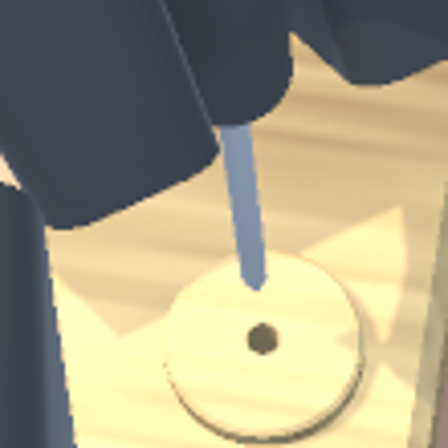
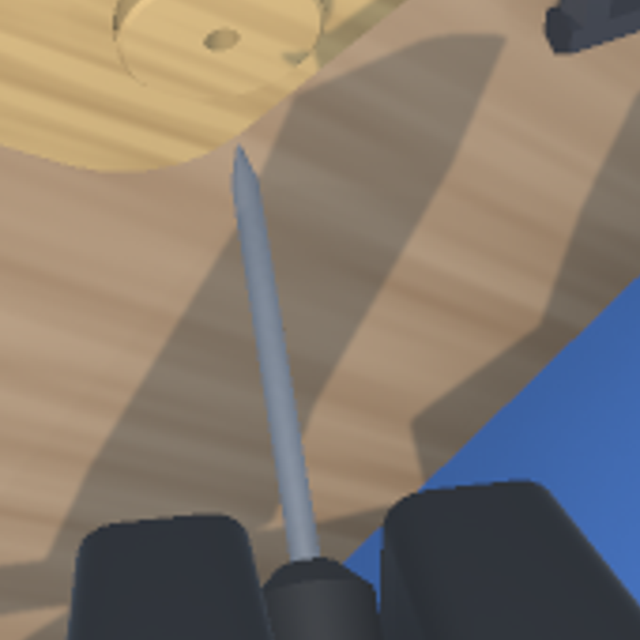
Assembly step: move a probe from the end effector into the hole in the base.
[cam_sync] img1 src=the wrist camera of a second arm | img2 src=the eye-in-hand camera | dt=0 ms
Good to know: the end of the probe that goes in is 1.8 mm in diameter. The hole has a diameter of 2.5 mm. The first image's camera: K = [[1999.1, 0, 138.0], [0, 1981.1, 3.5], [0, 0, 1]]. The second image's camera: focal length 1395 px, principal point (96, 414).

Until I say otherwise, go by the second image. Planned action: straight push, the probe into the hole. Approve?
Yes. It's lined up and straight, so slide it straight in.
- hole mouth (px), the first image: (263, 339)
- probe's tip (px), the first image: (256, 291)
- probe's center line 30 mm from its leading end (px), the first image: (228, 83)
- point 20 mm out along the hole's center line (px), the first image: (247, 223)
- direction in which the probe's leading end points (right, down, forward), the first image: [0.10, 0.52, 0.85]
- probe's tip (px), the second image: (238, 146)
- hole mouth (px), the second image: (221, 40)
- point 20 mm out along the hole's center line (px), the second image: (262, 291)
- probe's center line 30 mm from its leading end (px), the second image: (307, 571)
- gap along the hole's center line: 8.8 mm
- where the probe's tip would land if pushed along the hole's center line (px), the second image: (221, 39)
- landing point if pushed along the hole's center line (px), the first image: (262, 338)

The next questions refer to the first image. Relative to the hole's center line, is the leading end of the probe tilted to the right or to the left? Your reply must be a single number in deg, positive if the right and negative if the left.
0
